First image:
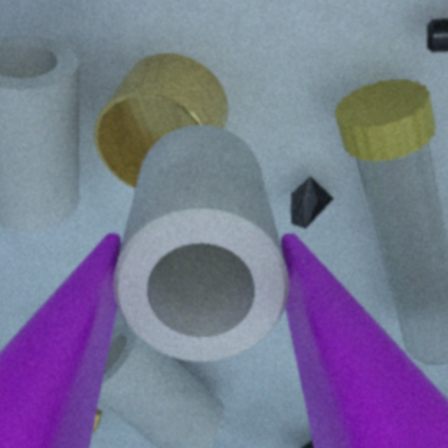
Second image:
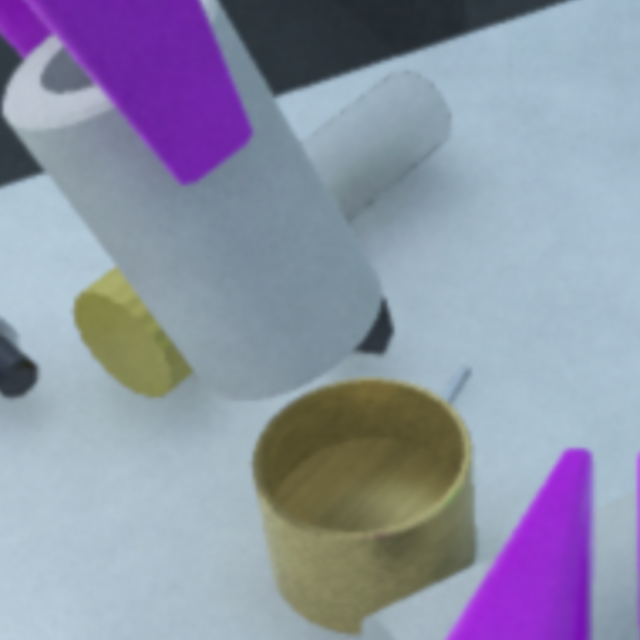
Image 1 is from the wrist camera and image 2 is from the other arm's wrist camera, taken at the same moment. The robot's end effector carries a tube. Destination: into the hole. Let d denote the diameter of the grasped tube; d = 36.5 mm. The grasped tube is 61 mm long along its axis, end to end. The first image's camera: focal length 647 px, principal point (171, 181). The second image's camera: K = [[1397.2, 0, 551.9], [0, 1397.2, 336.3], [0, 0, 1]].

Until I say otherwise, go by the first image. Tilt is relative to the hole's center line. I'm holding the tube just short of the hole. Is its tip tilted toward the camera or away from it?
Away from the camera.
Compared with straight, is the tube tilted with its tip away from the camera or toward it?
It's tilted with its tip away from the camera.
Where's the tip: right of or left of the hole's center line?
Right
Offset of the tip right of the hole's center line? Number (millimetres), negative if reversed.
+18.5
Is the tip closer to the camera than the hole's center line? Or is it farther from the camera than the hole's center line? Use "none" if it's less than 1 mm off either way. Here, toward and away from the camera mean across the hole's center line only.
Closer
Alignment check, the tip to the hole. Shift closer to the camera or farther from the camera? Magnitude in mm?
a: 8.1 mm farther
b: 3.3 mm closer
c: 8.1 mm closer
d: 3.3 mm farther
a
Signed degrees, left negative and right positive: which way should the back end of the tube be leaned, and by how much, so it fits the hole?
-6°
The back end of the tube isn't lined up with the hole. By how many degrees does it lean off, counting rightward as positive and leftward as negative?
+6°
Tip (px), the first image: (200, 184)
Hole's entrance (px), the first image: (151, 147)
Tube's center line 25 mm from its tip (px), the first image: (200, 220)
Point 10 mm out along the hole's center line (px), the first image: (142, 165)
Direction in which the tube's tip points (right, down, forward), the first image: [0.04, -0.36, 0.93]
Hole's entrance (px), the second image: (362, 452)
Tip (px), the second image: (289, 325)
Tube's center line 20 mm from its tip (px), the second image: (235, 244)
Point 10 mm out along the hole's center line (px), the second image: (358, 413)
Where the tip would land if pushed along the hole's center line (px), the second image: (300, 392)
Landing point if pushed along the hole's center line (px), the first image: (212, 152)
